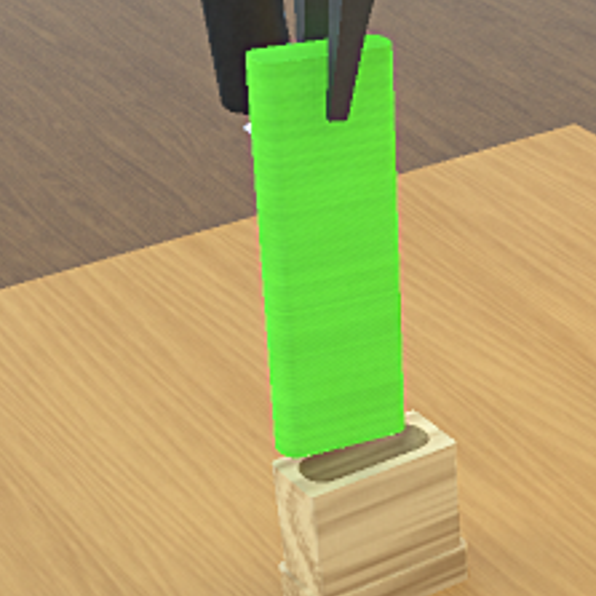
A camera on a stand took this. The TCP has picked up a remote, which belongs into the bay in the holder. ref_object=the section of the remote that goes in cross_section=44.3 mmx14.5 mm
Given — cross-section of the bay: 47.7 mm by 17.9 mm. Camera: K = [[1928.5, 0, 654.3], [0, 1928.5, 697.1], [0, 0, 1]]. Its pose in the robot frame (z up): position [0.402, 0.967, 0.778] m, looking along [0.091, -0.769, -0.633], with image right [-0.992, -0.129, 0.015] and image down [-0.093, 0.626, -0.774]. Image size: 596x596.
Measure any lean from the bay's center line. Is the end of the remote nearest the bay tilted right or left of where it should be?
left
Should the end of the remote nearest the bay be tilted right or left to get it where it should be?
right
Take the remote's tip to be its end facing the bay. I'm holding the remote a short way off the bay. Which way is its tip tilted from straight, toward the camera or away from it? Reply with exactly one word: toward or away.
toward
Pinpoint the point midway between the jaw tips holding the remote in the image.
(323, 112)
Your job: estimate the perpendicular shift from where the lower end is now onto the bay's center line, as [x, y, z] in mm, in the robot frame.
[-3.5, -13.1, 0.0]
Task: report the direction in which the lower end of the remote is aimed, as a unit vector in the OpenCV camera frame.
[-0.04, 0.82, 0.57]
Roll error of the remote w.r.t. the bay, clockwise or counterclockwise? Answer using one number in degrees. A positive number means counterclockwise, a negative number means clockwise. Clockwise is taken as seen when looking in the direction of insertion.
-4
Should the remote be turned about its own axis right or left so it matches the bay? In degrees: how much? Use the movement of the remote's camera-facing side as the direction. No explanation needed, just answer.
4 degrees right
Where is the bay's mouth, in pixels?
(364, 452)
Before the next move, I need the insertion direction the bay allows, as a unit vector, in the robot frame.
[0.00, 0.00, -1.00]
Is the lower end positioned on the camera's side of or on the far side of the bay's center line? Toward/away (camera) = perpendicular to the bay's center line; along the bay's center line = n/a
camera's side
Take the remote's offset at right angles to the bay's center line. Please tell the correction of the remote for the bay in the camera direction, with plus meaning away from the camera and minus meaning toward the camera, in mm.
+12 mm
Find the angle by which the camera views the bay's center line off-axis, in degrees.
58
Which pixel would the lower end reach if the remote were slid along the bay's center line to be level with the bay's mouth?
(344, 472)
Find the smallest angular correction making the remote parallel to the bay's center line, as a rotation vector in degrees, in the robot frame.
[-5, 1, 0]
